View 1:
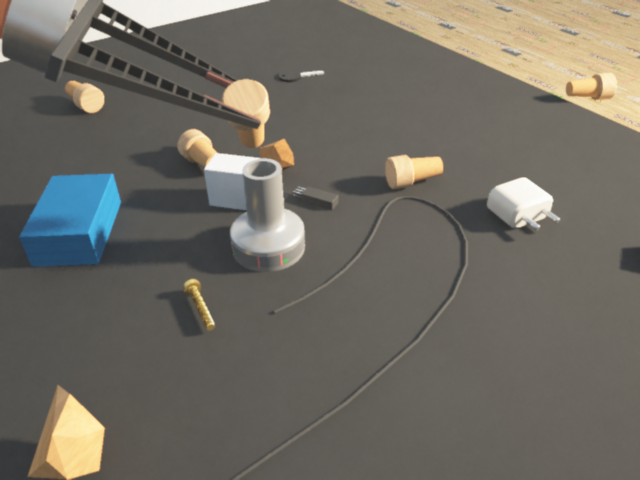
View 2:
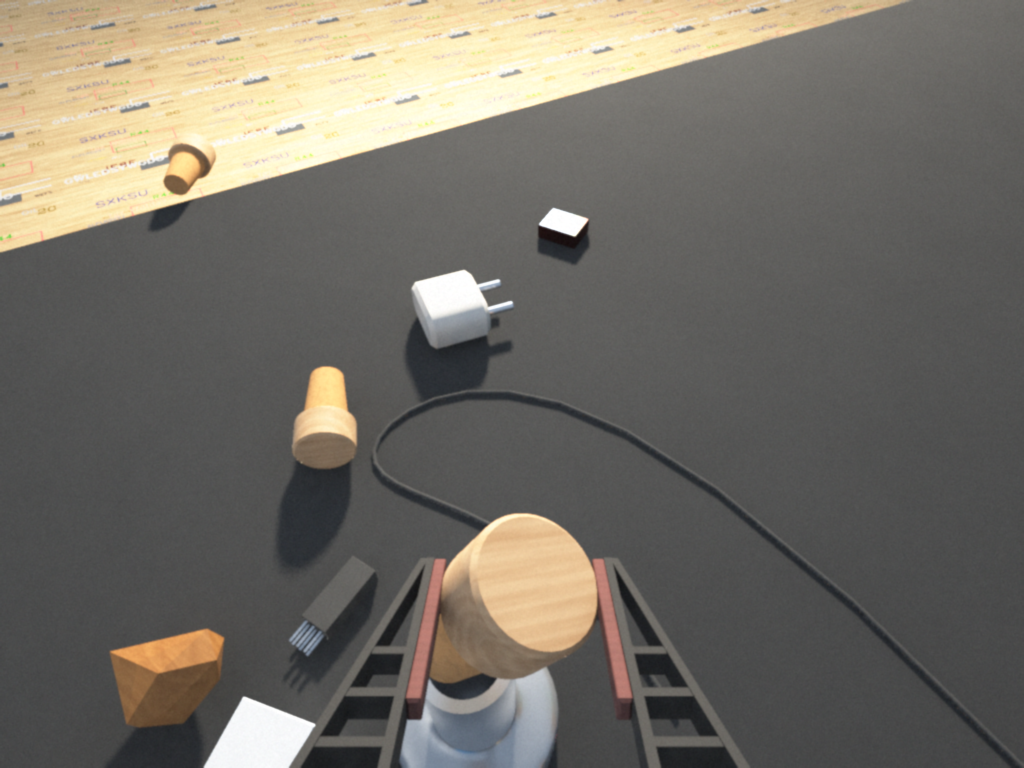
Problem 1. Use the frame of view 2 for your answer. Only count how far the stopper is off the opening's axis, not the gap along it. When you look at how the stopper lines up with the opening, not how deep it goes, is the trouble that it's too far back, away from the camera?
No

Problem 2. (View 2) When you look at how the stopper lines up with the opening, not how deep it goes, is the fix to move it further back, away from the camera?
Yes

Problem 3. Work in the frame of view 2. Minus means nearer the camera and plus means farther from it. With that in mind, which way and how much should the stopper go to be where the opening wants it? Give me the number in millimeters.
+3.6 mm

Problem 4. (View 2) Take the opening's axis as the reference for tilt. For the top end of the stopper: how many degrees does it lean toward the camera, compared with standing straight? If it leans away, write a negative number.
+9.7°

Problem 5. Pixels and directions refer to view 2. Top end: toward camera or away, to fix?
away

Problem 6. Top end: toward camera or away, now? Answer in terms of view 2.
toward

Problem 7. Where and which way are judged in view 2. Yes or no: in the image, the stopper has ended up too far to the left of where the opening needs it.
Yes

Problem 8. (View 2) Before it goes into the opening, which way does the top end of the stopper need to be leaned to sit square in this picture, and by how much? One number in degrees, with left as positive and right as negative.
25.8°
